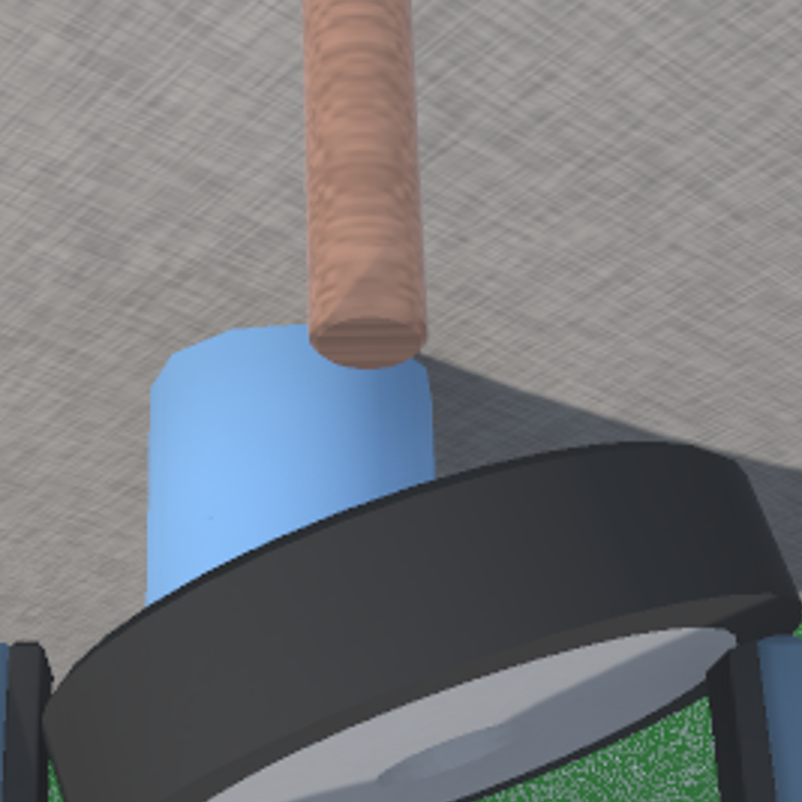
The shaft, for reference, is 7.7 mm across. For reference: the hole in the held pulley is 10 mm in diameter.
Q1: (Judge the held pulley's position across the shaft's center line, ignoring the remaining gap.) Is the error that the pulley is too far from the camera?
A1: Yes
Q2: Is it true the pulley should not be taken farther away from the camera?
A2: Yes
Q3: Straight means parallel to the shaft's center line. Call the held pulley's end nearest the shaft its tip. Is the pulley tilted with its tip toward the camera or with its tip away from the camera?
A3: It's tilted 5° with its tip toward the camera.
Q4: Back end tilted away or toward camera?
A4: away
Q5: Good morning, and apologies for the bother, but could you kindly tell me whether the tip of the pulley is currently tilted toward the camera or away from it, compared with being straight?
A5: Toward
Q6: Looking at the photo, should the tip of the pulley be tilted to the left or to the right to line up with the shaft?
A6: To the right.
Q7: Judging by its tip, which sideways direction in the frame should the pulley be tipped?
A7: Right
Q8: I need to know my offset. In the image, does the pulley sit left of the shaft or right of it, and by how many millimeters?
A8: Right of it, 1.3 mm
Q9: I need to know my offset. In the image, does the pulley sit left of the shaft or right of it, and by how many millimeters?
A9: Right of it, 1.3 mm
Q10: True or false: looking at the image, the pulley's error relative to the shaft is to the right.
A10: True
